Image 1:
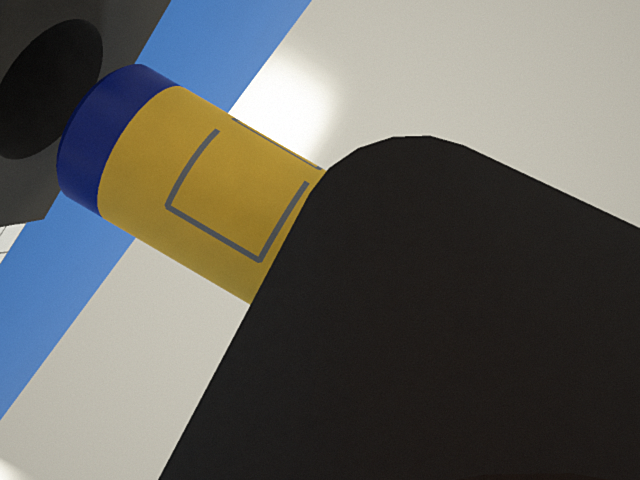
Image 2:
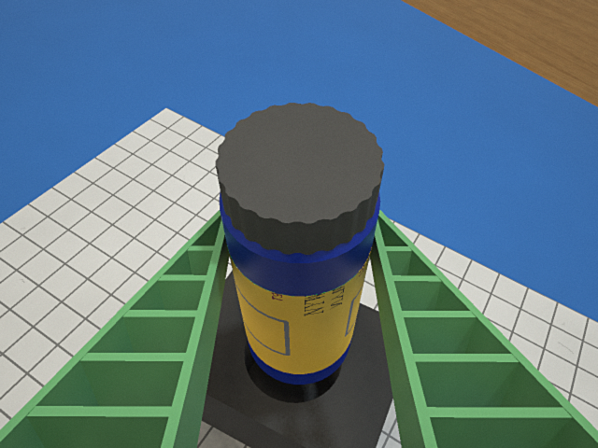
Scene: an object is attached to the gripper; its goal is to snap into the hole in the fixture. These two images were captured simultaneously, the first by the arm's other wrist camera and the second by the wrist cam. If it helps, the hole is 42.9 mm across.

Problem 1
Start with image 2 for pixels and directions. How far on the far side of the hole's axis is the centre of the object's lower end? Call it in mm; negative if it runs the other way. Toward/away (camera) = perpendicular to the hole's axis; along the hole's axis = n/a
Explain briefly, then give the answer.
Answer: Image 2: leading end at (299, 335), hole at (293, 353)
Image 1: leading end at (106, 130), hole at (51, 92)
Let g be the gap along the axis, d the offset away from image 2's camera, and s the offset to the right in image 2
s ≈ 1.0 mm
In image 2 it looks 7.5 mm out along the axis: 0.42 g + 0.91 d - 0.01 s = 7.5
In image 1 it looks 15.7 mm out along the axis: 0.9 g + 0.4 d + 0.19 s = 15.7
Solving: g = 17.1 mm, d = 0.4 mm
=> 0.4

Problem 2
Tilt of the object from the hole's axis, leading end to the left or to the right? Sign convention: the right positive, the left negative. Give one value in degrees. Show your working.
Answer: Leading end at (299, 335)
50 mm back along its center line: (299, 271)
If it were straight, that would be at (312, 264)
The difference has a component of 11.4 px to the left
At about 3.08 px/mm, that's 11.4 / 3.08 = 3.7 mm
Its back end leans asin(3.7 / 50) = 4° that way, so its leading end points to the right
=> 4

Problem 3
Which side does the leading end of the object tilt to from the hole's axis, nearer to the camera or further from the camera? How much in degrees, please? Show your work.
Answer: If it were straight, the object would be seen about 27° from end-on
It's seen about 24° from end-on
Its back end leans 27 - 24 = 3° nearer to the camera, so its leading end points further from the camera
=> 3° further
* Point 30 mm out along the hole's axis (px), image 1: (147, 153)
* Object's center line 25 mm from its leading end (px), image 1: (184, 176)
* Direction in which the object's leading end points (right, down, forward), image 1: [-0.86, -0.51, 0.01]
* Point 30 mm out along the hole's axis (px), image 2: (299, 320)
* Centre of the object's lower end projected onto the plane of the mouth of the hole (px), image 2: (296, 353)
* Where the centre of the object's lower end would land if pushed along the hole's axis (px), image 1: (51, 95)
